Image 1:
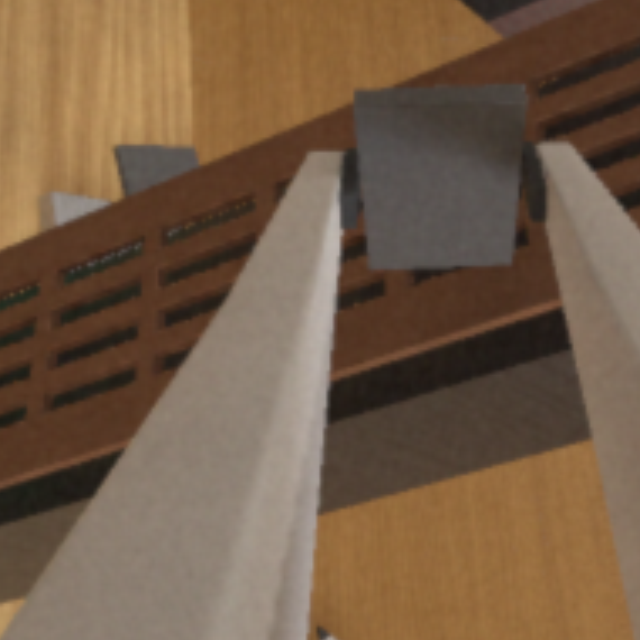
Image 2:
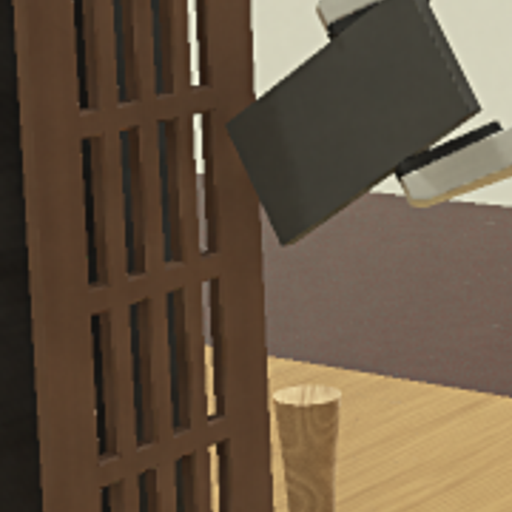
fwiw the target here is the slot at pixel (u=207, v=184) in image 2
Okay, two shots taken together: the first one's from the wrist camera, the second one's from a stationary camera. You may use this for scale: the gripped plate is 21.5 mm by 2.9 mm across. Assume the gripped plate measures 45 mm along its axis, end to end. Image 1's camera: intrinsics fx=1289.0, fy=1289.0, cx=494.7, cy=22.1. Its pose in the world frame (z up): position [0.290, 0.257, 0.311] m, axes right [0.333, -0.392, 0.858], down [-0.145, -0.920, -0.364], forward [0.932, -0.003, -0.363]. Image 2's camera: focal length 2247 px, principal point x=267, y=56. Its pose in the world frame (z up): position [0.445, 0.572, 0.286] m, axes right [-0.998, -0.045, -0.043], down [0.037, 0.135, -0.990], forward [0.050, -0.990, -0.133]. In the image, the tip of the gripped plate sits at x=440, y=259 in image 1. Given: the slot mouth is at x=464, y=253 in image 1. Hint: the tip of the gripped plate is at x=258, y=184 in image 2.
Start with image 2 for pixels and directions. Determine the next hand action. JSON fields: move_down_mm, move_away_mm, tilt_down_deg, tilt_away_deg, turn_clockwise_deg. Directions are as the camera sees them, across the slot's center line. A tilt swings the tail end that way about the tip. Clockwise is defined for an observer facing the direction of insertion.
{"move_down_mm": 1.0, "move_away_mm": -3.5, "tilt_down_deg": 31, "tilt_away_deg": 11, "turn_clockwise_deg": -2}
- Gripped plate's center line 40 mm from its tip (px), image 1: x=440, y=116
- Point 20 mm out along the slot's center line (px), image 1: x=393, y=209
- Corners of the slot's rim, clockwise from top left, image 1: x=403, y=263, x=524, y=220, x=527, y=243, x=405, y=286
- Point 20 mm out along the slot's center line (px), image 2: x=304, y=196
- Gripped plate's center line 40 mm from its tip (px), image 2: x=422, y=61
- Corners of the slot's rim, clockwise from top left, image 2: x=195, y=115, x=212, y=111, x=219, y=252, x=202, y=257
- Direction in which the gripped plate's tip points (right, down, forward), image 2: [-0.60, 0.48, 0.64]
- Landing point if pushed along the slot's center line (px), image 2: x=222, y=180
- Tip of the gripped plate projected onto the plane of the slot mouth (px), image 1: x=466, y=274
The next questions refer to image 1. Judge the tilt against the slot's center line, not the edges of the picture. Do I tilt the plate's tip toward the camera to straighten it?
Yes.
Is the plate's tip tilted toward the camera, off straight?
No.
